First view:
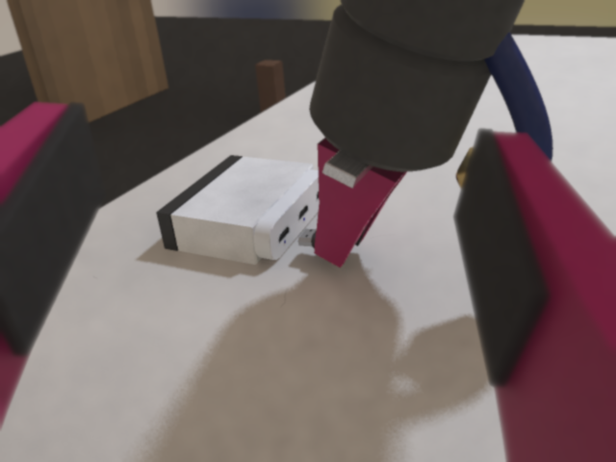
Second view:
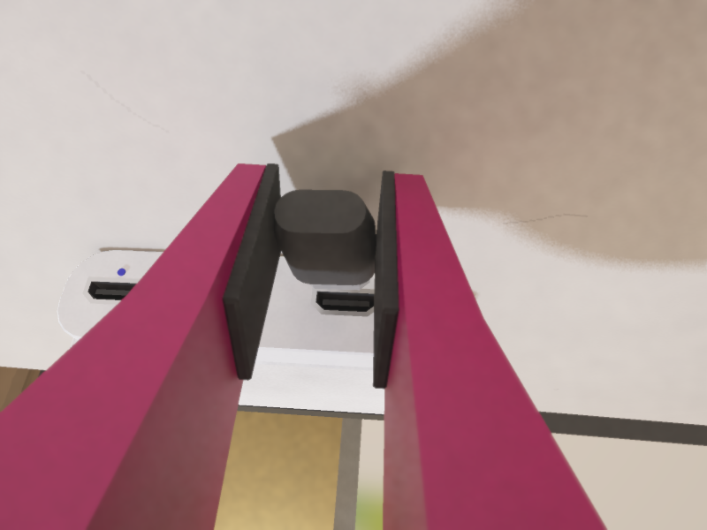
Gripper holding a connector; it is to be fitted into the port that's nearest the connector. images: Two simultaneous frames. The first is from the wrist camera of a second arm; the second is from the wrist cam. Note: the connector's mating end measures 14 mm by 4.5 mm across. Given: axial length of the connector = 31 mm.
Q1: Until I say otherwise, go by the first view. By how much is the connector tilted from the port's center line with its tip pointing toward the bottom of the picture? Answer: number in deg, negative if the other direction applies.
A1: +5

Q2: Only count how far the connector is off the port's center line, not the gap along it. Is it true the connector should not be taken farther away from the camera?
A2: Yes
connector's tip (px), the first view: [302, 236]
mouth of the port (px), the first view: [283, 234]
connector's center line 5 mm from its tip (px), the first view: [310, 236]
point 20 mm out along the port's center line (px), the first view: [315, 239]
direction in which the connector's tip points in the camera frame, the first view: [-0.90, -0.05, 0.43]
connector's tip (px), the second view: [337, 279]
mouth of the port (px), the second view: [345, 301]
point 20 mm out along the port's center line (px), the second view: [338, 262]
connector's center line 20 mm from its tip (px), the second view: [327, 241]
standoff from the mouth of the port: 1.18 cm
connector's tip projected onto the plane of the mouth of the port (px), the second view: [342, 301]
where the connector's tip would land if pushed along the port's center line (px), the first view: [284, 233]
